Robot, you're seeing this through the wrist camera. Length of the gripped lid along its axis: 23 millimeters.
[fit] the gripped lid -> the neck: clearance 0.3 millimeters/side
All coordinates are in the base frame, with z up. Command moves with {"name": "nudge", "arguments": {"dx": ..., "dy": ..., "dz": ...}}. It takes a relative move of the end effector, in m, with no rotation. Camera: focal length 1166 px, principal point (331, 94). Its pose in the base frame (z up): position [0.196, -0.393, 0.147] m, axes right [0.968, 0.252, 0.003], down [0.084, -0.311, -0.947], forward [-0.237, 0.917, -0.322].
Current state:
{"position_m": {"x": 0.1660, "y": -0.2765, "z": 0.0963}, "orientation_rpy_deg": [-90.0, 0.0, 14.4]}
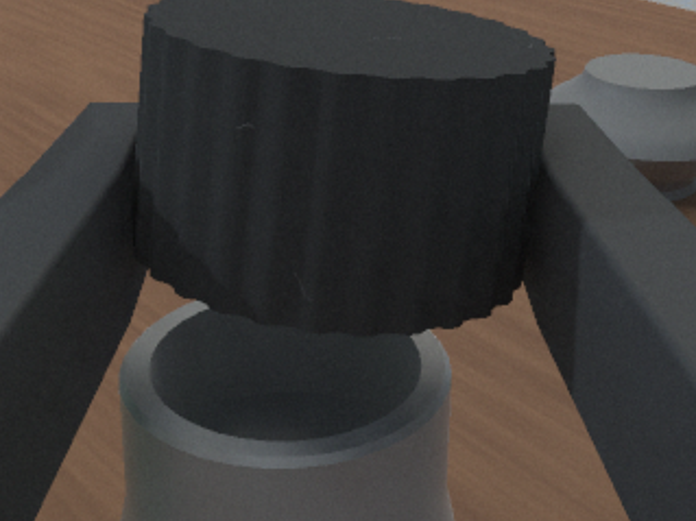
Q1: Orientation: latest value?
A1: [-90.0, 0.0, 14.4]
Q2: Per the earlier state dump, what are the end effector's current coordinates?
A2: {"x": 0.1660, "y": -0.2765, "z": 0.0963}
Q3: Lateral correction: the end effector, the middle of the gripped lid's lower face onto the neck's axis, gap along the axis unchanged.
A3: {"name": "nudge", "arguments": {"dx": -0.0046, "dy": -0.0001, "dz": 0.0000}}
